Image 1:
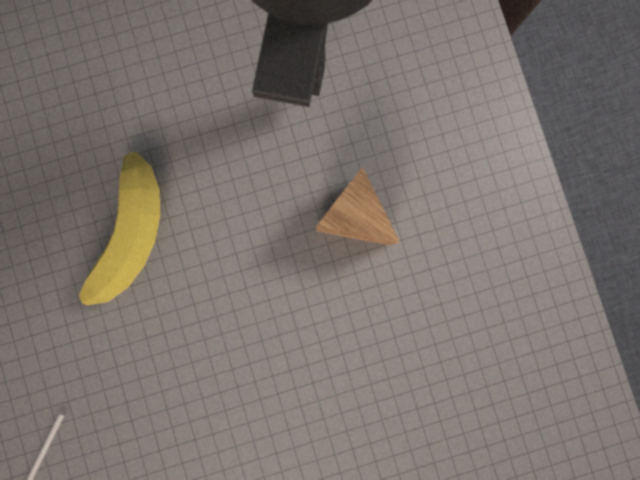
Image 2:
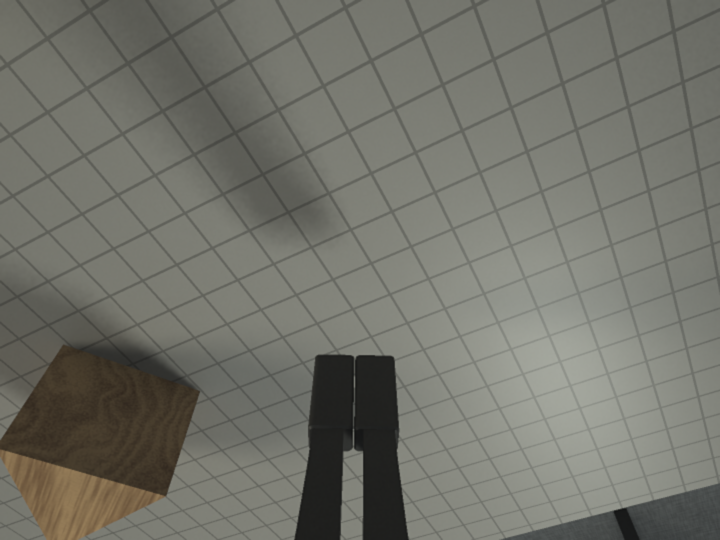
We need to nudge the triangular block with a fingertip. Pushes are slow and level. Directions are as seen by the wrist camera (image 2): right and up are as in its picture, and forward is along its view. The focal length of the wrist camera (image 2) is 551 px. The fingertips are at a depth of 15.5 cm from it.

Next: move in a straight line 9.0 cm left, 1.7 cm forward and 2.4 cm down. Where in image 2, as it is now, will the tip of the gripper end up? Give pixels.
[65, 434]

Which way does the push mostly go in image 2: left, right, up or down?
left

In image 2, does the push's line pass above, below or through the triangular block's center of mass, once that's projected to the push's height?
Above it

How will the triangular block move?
It slides, and turns counterclockwise by about 25° (seen from above).
